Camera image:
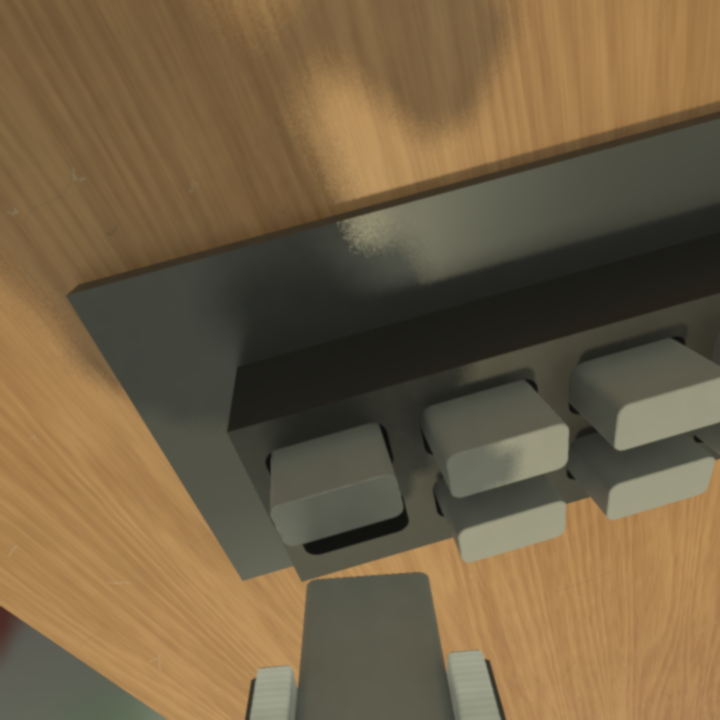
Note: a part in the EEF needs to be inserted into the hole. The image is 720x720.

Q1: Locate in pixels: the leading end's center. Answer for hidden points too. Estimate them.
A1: [368, 594]
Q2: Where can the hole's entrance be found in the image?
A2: [353, 524]
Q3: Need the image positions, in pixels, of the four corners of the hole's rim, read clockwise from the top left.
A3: [291, 521], [401, 489], [411, 528], [308, 558]
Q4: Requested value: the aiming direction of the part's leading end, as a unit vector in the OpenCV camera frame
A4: [-0.03, -0.47, 0.88]
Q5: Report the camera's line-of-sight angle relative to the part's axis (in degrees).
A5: 56
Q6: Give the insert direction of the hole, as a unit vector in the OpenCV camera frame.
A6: [-0.16, -0.49, 0.86]
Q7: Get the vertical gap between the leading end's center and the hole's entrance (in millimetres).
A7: 23.7
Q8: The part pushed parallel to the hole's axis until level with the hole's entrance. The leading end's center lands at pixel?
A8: [354, 516]
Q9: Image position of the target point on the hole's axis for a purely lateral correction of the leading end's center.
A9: [368, 602]
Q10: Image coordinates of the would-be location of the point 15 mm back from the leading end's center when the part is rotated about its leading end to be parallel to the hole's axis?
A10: [381, 660]
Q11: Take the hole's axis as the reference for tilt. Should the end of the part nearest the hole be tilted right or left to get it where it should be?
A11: left
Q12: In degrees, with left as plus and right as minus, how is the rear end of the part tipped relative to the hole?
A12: +7°
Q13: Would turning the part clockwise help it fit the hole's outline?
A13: No.
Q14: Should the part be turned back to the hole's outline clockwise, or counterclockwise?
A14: counterclockwise
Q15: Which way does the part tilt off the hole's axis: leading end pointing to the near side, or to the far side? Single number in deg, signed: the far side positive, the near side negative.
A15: +3
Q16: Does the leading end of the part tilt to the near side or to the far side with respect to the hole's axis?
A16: Far side
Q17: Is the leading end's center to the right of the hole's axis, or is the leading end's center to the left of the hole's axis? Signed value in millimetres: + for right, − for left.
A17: +0.6
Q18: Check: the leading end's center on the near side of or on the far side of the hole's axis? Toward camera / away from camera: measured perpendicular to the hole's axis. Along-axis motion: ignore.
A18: Near side
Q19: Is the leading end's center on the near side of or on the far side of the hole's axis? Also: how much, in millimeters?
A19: 3.3 mm to the near side
